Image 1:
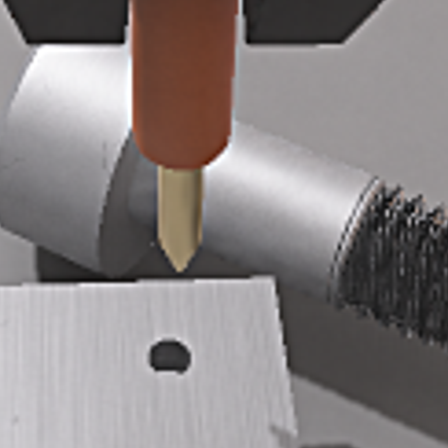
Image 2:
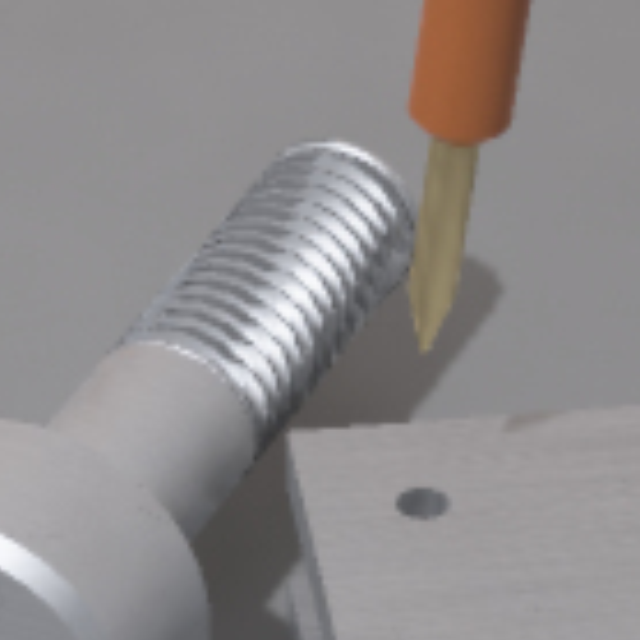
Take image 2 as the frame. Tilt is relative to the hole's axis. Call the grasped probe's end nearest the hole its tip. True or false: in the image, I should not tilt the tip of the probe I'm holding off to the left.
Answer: True
